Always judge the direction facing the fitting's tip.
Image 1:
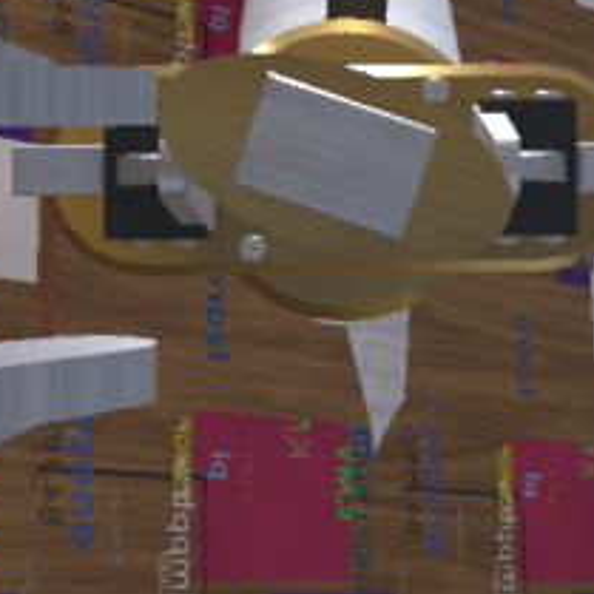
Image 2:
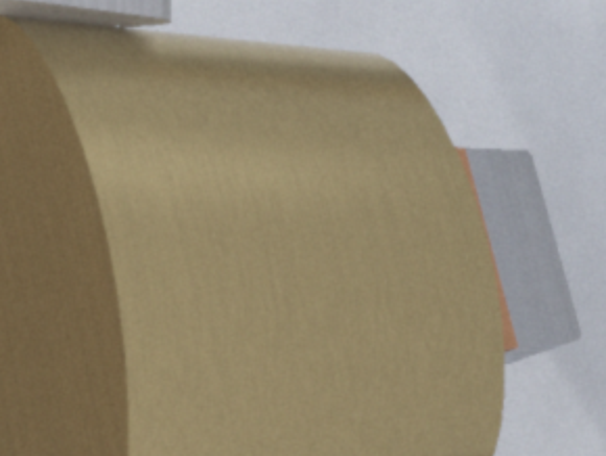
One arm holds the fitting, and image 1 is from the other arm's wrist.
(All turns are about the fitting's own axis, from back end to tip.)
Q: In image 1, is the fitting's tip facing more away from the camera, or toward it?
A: Toward
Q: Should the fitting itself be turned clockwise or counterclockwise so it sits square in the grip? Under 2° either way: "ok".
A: Counterclockwise
